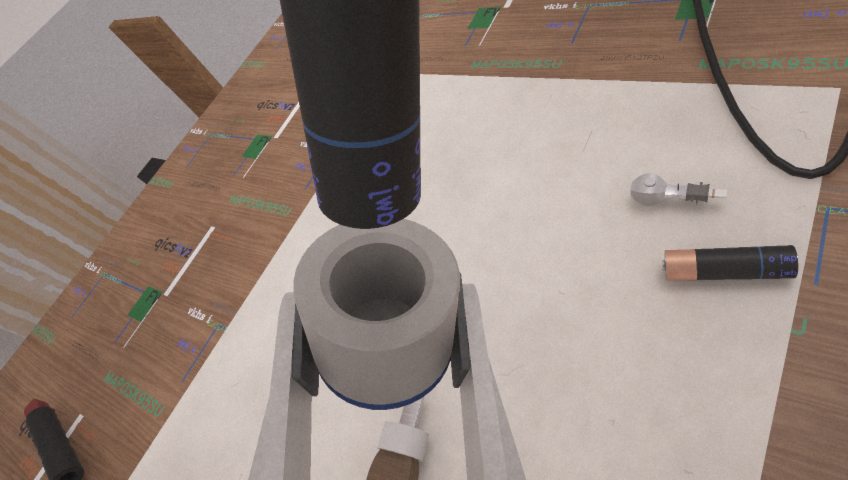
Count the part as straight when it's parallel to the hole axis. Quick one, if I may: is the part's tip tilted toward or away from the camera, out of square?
Toward
